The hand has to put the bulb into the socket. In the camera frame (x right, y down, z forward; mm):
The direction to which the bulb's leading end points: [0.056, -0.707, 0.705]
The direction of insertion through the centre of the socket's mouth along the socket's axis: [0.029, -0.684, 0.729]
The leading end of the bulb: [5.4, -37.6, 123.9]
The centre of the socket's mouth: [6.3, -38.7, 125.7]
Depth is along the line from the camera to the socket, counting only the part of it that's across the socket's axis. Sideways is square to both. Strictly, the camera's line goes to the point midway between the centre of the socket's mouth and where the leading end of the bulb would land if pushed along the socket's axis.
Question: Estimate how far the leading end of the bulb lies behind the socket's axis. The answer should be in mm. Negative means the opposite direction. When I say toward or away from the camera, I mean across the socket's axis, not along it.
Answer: 0

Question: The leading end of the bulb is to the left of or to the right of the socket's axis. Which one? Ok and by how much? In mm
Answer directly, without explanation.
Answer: 1 mm left

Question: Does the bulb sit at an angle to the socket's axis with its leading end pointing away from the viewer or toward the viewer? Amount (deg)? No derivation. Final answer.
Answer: 2° toward

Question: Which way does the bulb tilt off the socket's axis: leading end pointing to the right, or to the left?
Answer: right
